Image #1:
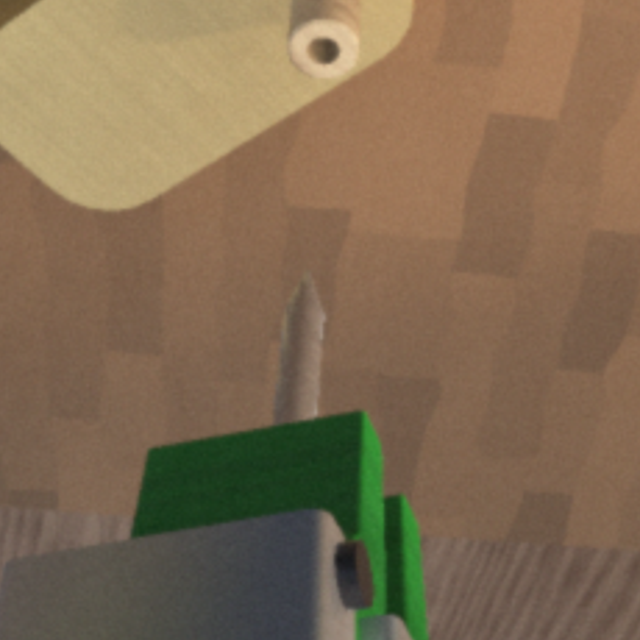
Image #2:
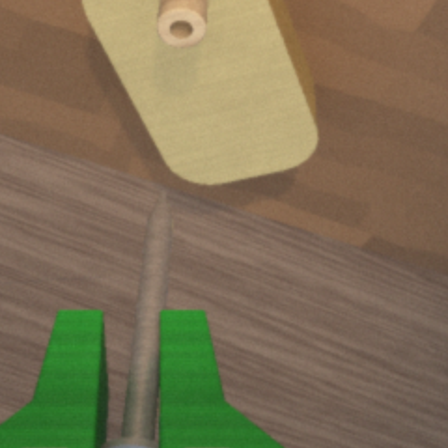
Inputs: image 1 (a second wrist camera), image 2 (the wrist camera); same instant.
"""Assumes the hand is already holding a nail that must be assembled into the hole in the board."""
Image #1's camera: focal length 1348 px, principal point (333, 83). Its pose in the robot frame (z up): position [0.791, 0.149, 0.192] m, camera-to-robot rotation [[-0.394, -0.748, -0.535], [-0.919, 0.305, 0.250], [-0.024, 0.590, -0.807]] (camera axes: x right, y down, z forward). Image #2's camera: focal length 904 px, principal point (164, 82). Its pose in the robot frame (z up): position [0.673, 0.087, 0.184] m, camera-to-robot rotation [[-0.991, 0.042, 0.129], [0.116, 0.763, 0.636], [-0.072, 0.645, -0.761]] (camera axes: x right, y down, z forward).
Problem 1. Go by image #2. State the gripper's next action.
It's lined up and straight, so slide it straight in.
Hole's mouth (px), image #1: (323, 50)
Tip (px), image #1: (307, 272)
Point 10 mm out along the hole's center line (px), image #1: (321, 93)
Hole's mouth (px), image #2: (181, 29)
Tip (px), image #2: (163, 191)
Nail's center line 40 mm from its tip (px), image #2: (139, 417)
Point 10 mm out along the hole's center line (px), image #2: (178, 60)
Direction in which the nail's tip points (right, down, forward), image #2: [0.08, -0.66, 0.75]
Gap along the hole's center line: 44.6 mm
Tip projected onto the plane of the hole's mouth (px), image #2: (179, 30)
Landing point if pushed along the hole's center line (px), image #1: (320, 49)
